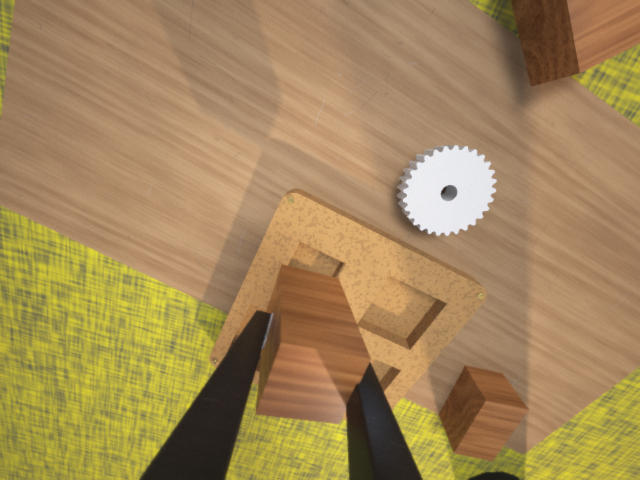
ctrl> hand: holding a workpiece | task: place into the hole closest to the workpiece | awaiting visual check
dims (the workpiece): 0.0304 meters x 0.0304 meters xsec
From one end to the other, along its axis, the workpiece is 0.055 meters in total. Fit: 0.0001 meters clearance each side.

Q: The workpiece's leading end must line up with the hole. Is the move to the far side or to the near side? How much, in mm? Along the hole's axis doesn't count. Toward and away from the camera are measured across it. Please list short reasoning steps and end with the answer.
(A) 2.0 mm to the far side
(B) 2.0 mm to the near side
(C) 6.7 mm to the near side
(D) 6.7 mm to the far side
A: Leading end at (301, 296), hole at (311, 272)
Gap along the axis ≈ 32.1 mm
Pushed straight in, it lands at (307, 269)
Its miss has a component of 2.9 px to the near side
Scale that way ≈ 1.42 px/mm
Offset = 2.9 / 1.42 = 2.0 mm
Final answer: A

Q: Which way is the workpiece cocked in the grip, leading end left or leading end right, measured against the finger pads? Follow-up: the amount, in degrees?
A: Left, 7°

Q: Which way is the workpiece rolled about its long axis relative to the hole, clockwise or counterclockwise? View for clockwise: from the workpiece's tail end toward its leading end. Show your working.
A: Across its leading end, its midline runs from (273, 290) to (328, 302)
Matched to the hole, that would run from (274, 286) to (327, 305)
So it's rolled about 8° counterclockwise
Final answer: Counterclockwise

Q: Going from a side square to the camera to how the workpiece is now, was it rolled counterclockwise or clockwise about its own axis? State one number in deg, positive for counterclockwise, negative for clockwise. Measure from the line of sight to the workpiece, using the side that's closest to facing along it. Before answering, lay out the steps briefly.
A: Across its leading end, its midline runs from (273, 290) to (328, 302)
Square to the camera, that would run from (272, 300) to (330, 292)
So it's rolled about 24° clockwise
Final answer: -24
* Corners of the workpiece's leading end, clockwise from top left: (281, 263), (338, 278), (319, 325), (265, 314)
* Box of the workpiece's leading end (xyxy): [265, 263, 338, 325]
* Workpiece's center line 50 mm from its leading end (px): (311, 374)
